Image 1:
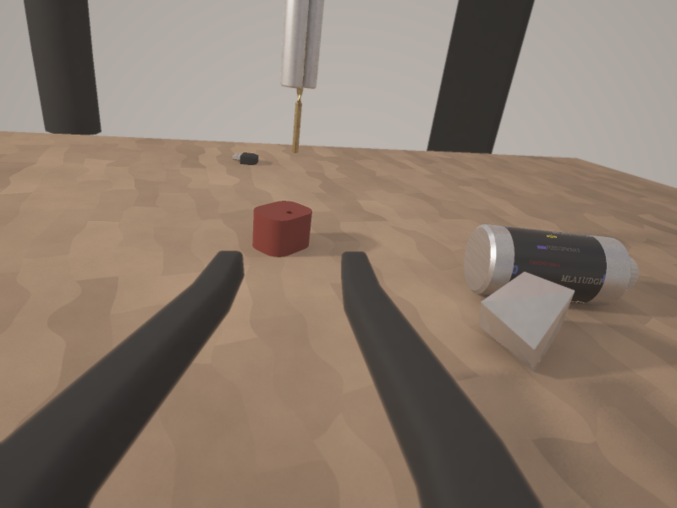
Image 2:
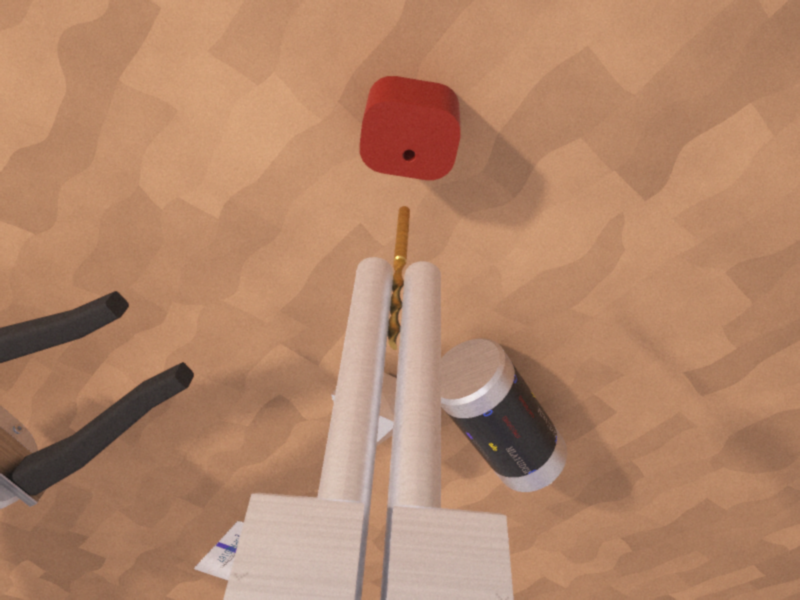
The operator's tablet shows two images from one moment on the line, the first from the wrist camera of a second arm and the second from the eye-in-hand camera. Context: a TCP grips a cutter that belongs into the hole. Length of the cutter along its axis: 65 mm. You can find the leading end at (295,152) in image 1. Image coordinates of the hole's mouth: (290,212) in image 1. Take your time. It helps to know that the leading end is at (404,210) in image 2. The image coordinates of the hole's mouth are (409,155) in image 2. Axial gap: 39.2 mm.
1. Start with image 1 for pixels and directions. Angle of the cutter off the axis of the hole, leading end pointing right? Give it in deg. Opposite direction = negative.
0
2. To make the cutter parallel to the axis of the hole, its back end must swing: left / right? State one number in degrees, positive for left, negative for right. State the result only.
0
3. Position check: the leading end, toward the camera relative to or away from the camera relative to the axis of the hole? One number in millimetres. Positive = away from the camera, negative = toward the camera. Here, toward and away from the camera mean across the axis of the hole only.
0
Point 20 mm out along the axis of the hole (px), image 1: (292,182)
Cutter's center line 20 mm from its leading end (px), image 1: (297,118)
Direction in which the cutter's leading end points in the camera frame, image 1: [-0.12, 0.90, 0.43]
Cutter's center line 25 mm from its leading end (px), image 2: (400,254)
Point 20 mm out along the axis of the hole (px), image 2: (406,181)
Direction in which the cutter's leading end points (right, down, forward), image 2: [0.05, -0.63, 0.77]
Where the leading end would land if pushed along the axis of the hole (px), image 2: (409,156)
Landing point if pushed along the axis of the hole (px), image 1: (290,212)
